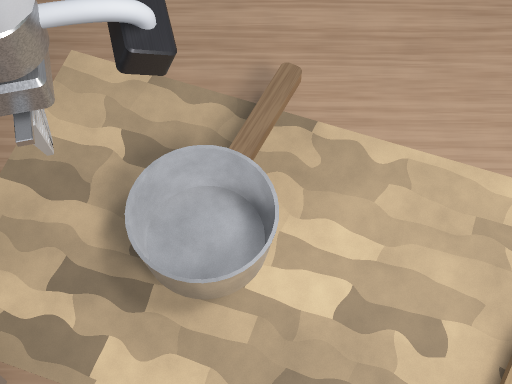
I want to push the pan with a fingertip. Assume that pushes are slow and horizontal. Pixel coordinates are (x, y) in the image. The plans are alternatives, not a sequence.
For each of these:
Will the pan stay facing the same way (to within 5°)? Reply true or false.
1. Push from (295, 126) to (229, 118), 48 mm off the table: false
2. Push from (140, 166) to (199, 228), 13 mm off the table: false
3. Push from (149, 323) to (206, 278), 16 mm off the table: false
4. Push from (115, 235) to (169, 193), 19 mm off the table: false
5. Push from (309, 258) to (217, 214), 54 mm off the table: true
